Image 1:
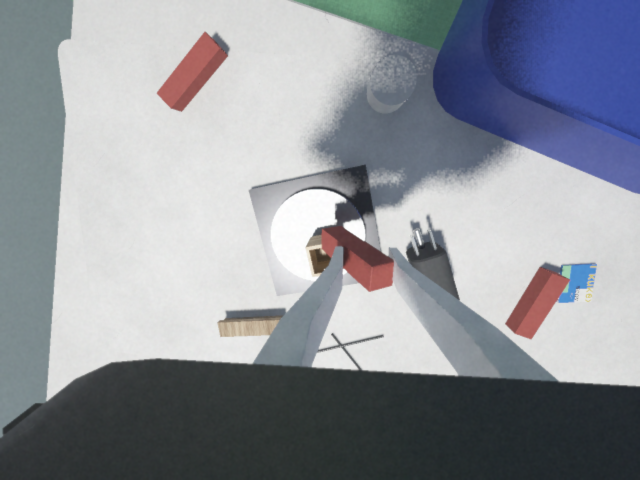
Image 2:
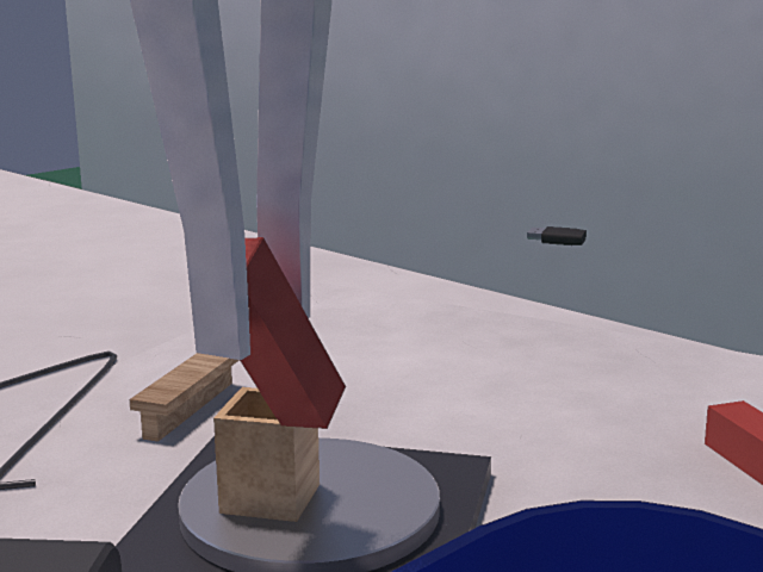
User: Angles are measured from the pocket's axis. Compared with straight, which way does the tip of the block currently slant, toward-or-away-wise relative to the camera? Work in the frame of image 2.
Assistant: Away from the camera
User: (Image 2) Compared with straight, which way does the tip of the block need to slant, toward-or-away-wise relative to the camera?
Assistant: Toward the camera
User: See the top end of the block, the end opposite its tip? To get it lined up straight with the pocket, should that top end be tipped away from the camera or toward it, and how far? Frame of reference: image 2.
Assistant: Away from the camera, 23 degrees.
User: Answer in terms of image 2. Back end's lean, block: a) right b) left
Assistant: b
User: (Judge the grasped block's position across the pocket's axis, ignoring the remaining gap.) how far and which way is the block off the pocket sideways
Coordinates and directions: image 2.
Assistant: 12.8 mm right
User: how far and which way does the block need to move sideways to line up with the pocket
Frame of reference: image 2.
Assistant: 12.8 mm left
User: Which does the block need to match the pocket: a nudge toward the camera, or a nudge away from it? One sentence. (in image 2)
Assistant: It needs a nudge away from the camera.
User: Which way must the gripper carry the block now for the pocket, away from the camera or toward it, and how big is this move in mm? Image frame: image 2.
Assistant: Away from the camera, 13.1 mm.
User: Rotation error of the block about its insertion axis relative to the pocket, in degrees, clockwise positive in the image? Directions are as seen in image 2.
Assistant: +12
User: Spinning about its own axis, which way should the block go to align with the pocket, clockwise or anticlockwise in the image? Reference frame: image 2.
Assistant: It should go anticlockwise.
